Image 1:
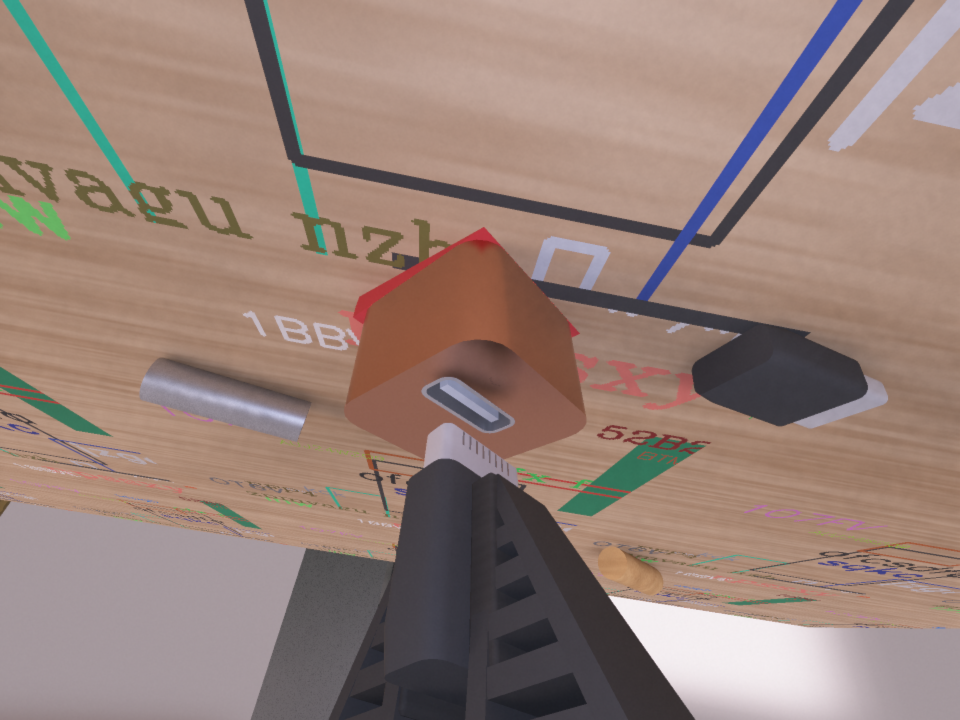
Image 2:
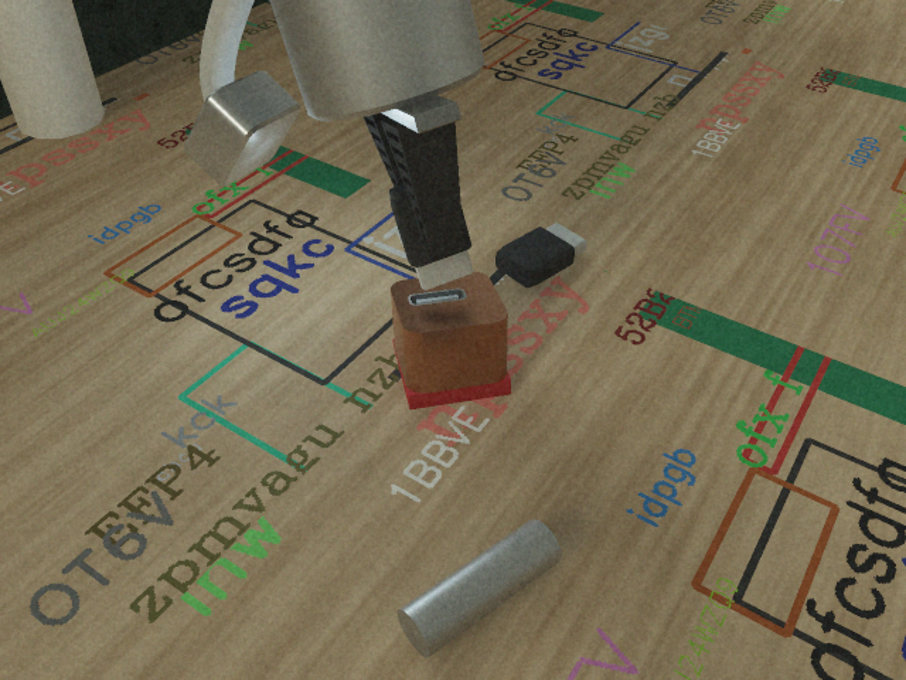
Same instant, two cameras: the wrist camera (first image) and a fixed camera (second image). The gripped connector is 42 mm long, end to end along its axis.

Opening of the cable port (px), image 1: [470, 407]
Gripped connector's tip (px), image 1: [473, 454]
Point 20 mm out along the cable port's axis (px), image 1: [469, 495]
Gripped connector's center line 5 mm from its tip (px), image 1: [473, 473]
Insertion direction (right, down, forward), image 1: [-0.01, -0.78, 0.62]
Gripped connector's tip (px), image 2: [447, 279]
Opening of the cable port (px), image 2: [437, 296]
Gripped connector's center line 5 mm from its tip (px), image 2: [444, 268]
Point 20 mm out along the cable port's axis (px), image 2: [435, 254]
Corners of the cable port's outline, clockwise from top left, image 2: [409, 295], [461, 289], [465, 297], [412, 304]
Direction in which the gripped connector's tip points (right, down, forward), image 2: [0.26, 0.86, 0.44]
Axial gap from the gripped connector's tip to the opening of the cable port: 9 mm
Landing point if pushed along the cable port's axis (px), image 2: [447, 298]
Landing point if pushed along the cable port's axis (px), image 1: [474, 418]
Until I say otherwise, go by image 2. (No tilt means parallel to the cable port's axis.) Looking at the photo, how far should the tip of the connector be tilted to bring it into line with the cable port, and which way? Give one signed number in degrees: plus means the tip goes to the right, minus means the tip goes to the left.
-13°
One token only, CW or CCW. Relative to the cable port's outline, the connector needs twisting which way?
CW
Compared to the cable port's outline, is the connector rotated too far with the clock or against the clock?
against
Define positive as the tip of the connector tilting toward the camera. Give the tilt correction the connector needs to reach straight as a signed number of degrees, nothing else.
-7
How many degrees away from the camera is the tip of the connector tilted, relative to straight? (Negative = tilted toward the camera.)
-7°
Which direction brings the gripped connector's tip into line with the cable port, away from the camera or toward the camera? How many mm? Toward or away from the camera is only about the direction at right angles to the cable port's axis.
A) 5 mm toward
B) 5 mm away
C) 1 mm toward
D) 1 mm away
D
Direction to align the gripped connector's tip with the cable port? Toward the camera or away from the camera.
Away
